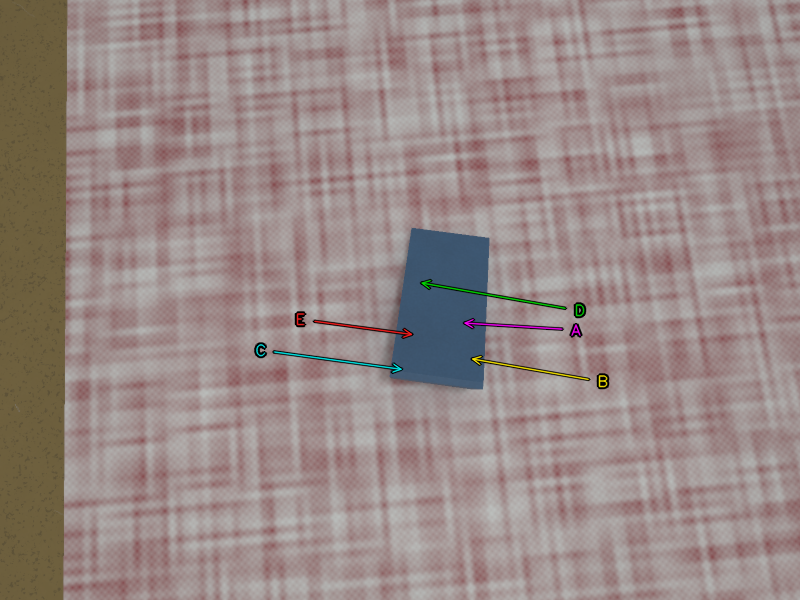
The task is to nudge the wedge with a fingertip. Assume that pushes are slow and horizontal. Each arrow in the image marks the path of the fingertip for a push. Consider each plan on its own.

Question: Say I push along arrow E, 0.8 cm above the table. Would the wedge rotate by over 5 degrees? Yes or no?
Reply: Yes

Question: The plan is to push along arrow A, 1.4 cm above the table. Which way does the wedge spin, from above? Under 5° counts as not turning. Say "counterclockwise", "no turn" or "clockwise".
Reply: no turn
